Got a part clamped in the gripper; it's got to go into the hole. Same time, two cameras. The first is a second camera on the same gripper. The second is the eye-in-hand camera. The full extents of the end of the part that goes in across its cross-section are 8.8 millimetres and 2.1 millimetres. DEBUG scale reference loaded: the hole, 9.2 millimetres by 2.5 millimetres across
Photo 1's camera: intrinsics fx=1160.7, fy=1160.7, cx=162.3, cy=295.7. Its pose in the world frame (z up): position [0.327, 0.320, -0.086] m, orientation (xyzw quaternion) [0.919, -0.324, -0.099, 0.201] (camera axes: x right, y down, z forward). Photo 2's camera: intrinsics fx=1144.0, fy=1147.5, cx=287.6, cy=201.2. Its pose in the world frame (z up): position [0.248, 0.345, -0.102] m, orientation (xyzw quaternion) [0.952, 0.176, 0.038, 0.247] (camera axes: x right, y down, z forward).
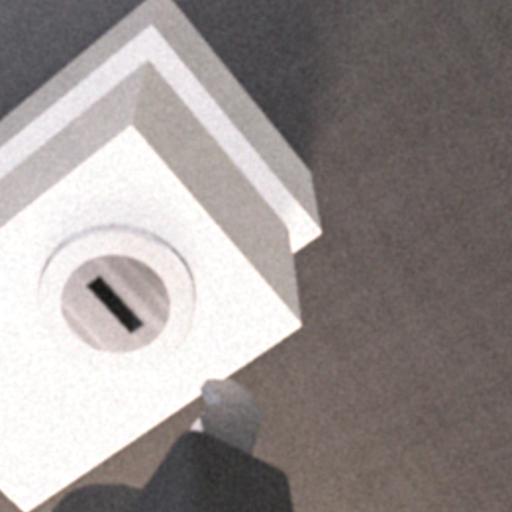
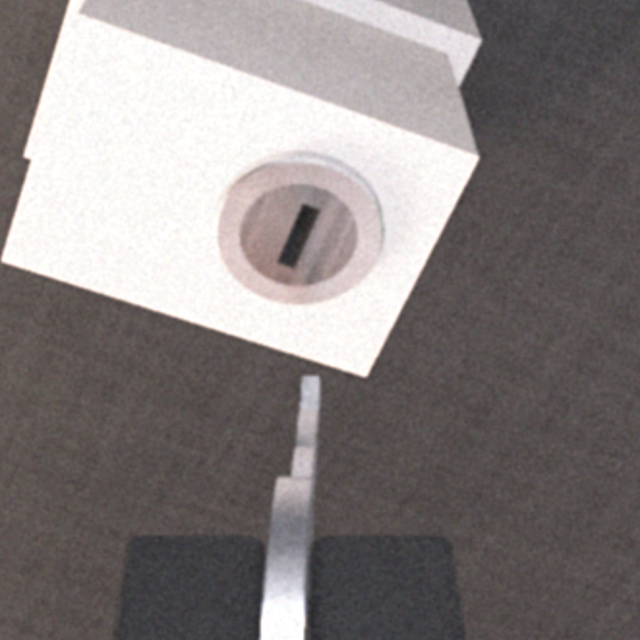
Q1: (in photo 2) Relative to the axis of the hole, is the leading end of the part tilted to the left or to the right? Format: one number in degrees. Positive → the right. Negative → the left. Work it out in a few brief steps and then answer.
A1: Leading end at (311, 395)
30 mm back along its center line: (298, 539)
If it were straight, that would be at (312, 582)
The difference has a component of 14.6 px to the left
At about 9.93 px/mm, that's 14.6 / 9.93 = 1.5 mm
Its back end leans asin(1.5 / 30) = 3° that way, so its leading end points to the right
Answer: 3
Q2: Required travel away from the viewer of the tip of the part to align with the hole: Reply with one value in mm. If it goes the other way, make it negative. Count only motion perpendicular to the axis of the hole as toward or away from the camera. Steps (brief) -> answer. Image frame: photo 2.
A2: Photo 2: leading end at (311, 395), hole at (298, 236)
Photo 1: leading end at (235, 390), hole at (115, 305)
Let g be the gap along the axis, d the offset away from photo 2's camera, and s the offset to the right in photo 2
s ≈ 1.7 mm
In photo 2 it looks 19.8 mm out along the axis: 0.51 g + 0.86 d - 0.01 s = 19.8
In photo 1 it looks 17.1 mm across the axis (right is positive): 0.95 d + 0.31 s = 17.1
Solving: g = 9.4 mm, d = 17.4 mm
Answer: -17.4
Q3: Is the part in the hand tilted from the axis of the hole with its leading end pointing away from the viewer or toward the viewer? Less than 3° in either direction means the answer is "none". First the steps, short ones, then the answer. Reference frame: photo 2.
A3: If it were straight, the part would be seen about 39° from end-on
It's seen about 28° from end-on
Its back end leans 39 - 28 = 11° toward the viewer, so its leading end points away from the viewer
Answer: away
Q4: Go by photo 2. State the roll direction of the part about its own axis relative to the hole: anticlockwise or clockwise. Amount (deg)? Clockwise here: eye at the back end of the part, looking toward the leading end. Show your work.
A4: Across its leading end, its midline runs from (303, 395) to (319, 395)
Matched to the hole, that would run from (303, 392) to (319, 398)
So it's rolled about 21° anticlockwise
Answer: anticlockwise, 21°
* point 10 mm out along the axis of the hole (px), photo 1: (108, 340)
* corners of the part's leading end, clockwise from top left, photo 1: (230, 379), (248, 390), (239, 401), (222, 390)
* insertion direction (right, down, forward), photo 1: [0.05, -0.43, 0.90]
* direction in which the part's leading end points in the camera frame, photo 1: [0.23, -0.38, 0.90]
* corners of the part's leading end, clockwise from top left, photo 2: (303, 385), (319, 386), (319, 405), (303, 404)
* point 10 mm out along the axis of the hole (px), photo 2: (297, 280)
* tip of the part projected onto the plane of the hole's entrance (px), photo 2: (311, 350)
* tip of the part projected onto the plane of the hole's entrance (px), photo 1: (234, 355)
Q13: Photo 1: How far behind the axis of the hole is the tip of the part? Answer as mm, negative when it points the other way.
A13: 5.9
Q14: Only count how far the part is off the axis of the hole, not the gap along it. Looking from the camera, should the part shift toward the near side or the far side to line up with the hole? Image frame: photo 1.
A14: Near side
